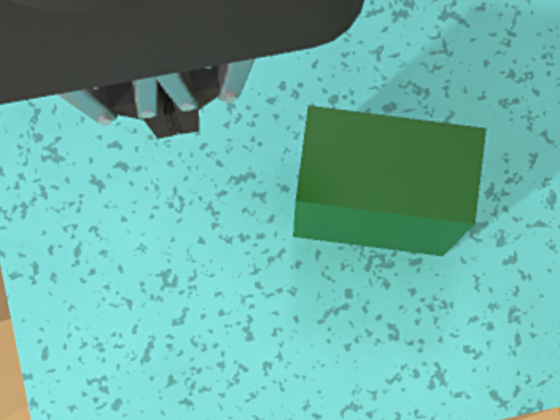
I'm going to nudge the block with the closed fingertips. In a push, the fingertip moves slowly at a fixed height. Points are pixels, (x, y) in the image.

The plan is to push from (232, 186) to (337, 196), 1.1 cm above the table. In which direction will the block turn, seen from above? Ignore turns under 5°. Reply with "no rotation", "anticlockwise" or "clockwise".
no rotation
